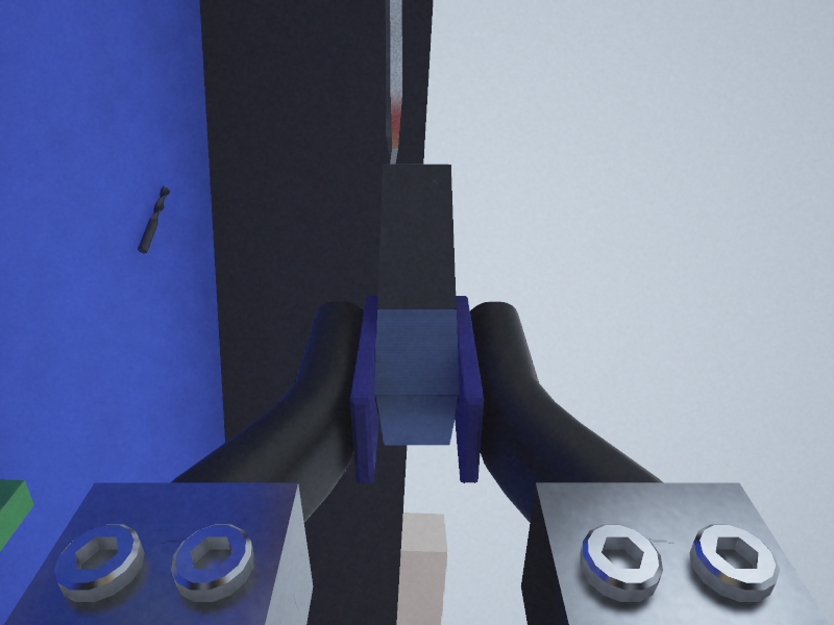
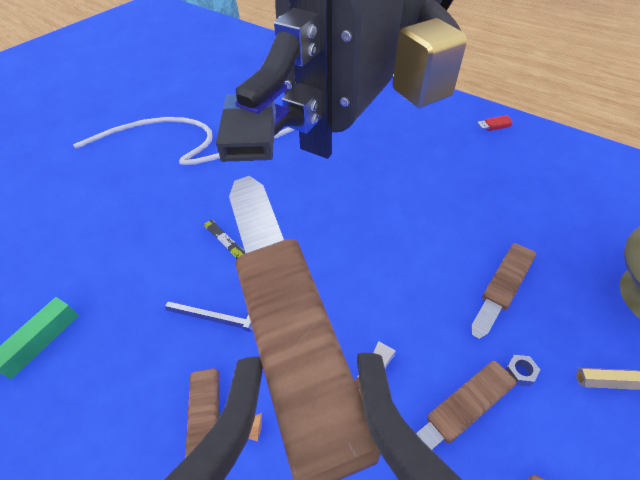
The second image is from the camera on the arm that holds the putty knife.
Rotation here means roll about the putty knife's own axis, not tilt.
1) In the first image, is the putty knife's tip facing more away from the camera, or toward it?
toward

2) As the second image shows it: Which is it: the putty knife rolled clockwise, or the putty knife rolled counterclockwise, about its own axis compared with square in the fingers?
counterclockwise
